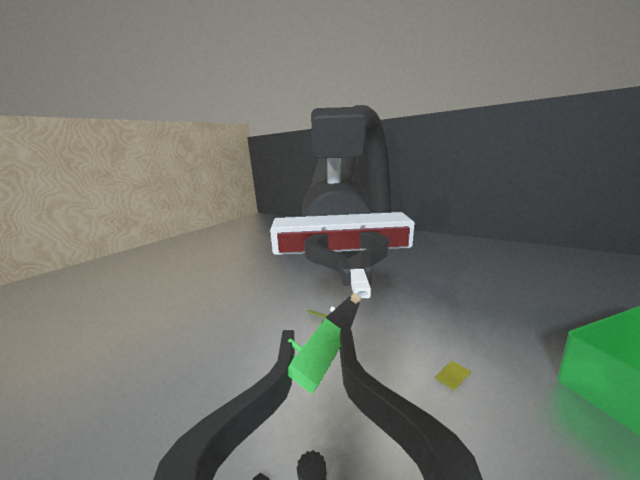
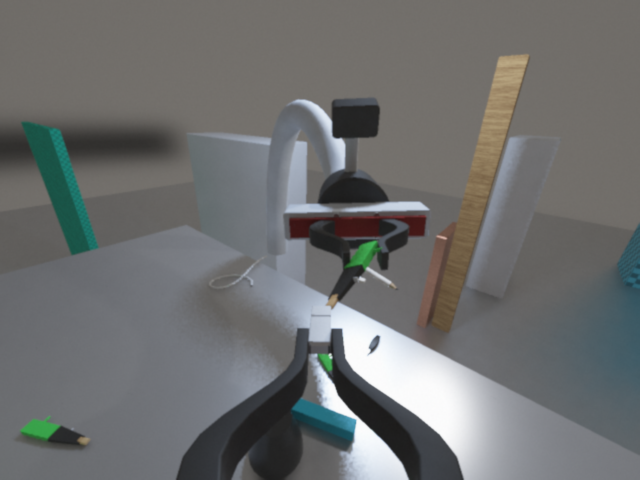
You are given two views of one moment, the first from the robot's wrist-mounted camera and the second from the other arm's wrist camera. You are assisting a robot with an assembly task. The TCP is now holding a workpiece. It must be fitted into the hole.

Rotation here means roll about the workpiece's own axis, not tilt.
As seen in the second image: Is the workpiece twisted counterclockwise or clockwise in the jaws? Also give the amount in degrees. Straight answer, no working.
27° counterclockwise
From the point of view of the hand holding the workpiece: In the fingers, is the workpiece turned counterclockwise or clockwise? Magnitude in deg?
27° clockwise
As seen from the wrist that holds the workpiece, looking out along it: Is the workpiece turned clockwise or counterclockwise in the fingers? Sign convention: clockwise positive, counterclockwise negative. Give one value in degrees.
+27
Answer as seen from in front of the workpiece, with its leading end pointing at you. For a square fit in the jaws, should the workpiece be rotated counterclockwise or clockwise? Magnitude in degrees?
27° clockwise
